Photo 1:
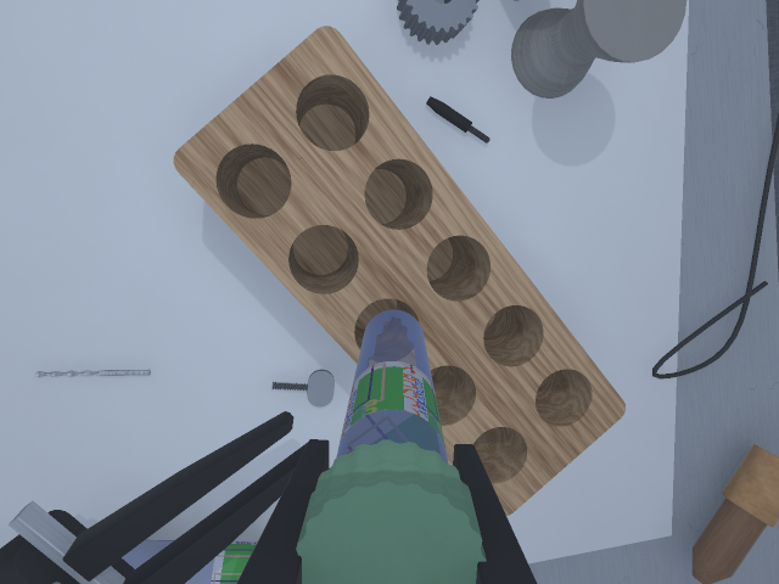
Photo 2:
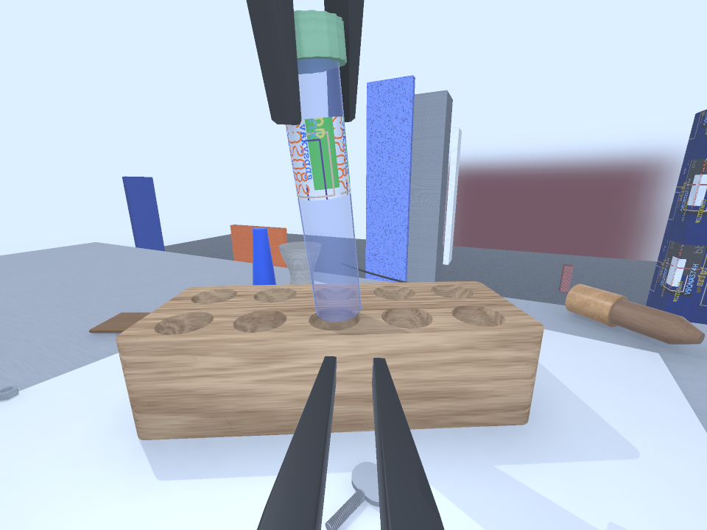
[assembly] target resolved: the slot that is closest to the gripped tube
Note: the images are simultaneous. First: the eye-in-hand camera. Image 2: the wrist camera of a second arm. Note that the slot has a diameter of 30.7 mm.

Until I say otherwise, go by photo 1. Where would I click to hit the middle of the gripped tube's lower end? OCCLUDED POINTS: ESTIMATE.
(393, 338)
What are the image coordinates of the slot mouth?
(387, 331)
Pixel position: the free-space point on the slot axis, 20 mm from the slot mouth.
(394, 342)
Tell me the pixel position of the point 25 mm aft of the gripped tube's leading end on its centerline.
(393, 356)
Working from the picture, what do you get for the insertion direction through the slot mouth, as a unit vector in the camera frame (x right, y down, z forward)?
[-0.16, -0.17, 0.97]
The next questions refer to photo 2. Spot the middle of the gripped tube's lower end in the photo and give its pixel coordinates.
(339, 310)
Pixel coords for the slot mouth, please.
(334, 318)
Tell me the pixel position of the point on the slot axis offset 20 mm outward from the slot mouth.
(333, 287)
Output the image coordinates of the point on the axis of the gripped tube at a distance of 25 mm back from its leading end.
(334, 272)
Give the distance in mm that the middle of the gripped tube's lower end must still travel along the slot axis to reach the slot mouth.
5.3 mm
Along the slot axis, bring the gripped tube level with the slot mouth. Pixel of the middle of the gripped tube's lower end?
(339, 318)
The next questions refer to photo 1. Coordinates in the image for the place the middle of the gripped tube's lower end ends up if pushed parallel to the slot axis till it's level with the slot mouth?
(391, 335)
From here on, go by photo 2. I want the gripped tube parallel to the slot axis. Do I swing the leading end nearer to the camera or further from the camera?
nearer
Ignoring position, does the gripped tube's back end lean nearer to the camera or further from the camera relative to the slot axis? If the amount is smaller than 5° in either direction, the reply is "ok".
nearer
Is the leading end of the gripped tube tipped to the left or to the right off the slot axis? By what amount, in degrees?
right, 5°
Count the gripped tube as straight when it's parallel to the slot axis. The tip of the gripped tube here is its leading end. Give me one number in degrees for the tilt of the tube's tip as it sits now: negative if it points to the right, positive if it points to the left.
-5°
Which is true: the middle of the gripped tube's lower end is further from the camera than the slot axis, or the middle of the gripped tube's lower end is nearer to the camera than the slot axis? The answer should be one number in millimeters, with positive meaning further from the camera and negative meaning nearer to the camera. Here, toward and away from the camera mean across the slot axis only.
0.2
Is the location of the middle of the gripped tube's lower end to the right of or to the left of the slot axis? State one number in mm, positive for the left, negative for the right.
-2.9
